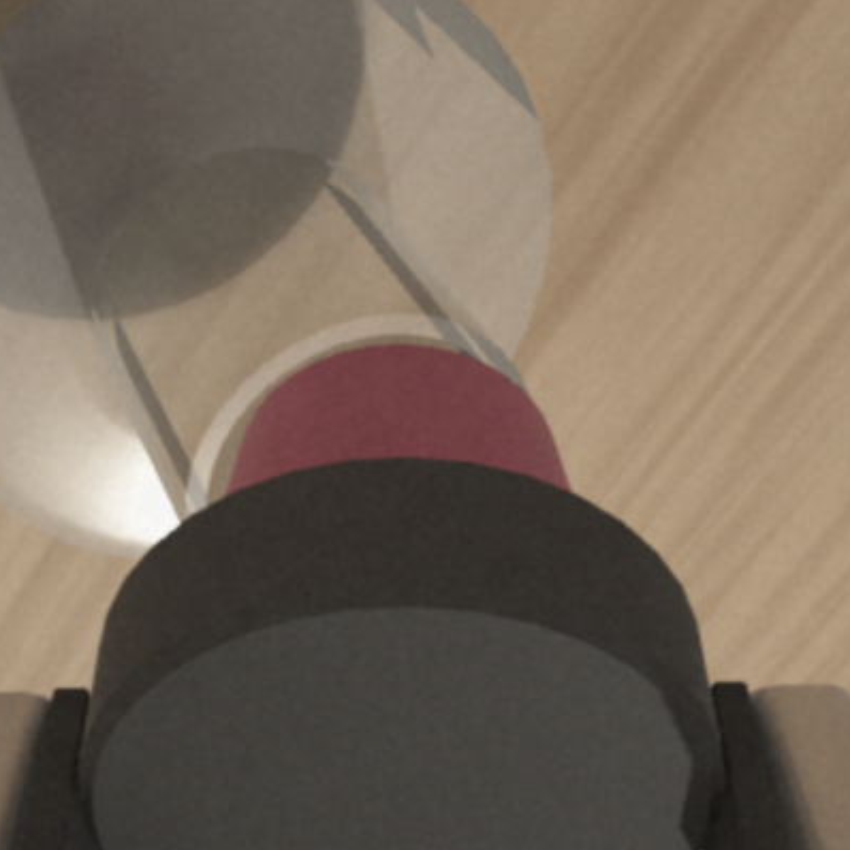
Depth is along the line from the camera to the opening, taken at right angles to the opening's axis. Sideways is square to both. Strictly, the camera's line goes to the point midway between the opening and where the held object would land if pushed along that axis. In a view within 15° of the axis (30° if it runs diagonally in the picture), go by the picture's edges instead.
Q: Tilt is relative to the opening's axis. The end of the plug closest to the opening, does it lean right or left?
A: It leans right.
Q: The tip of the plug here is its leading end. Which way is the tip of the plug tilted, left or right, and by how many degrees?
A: Right, 20.7 degrees
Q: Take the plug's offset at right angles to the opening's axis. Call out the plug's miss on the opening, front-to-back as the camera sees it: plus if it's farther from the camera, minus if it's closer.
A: -11 mm
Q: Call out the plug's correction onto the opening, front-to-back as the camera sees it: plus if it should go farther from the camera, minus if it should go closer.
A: +11 mm
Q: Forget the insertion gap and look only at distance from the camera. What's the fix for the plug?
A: Move it away from the camera.
